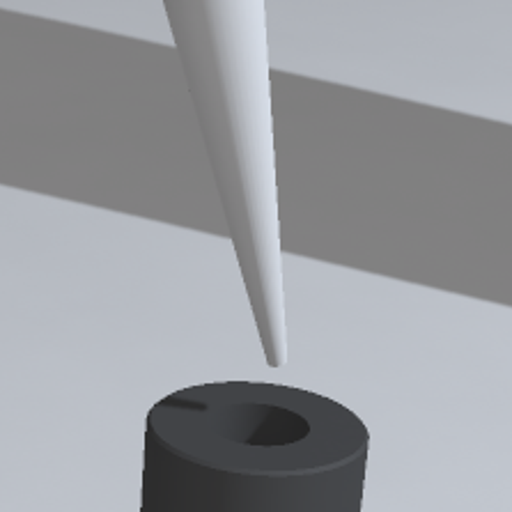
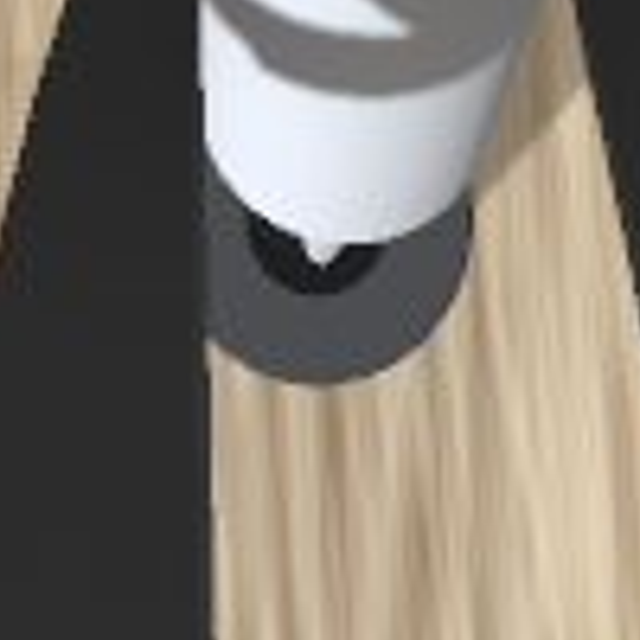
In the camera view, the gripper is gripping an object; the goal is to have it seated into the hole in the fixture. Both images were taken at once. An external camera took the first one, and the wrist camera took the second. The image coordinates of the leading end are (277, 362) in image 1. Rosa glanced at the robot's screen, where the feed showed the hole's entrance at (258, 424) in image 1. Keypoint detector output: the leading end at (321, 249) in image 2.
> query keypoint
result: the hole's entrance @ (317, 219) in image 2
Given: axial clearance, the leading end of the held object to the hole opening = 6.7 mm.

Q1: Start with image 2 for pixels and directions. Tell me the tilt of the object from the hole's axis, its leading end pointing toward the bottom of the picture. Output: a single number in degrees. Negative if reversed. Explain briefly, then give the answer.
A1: Leading end at (321, 249)
50 mm back along its center line: (350, 66)
If it were straight, that would be at (334, 307)
The difference has a component of 240.5 px toward the top of the picture
At about 18.9 px/mm, that's 240.5 / 18.9 = 12.7 mm
Its back end leans asin(12.7 / 50) = 15° that way, so its leading end points toward the bottom of the picture
Answer: 15
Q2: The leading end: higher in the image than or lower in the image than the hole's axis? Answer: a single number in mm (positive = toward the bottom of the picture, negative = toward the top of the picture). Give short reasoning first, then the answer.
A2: Leading end at (321, 249), hole at (317, 219)
Gap along the axis ≈ 6.7 mm
Pushed straight in, it lands at (320, 243)
Its miss has a component of 24.0 px toward the bottom of the picture
Scale that way ≈ 14.06 px/mm
Offset = 24.0 / 14.06 = 1.7 mm
Answer: 1.7
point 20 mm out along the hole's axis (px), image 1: (274, 240)
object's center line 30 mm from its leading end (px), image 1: (228, 84)
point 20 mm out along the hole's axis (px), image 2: (321, 235)
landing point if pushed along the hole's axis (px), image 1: (272, 421)
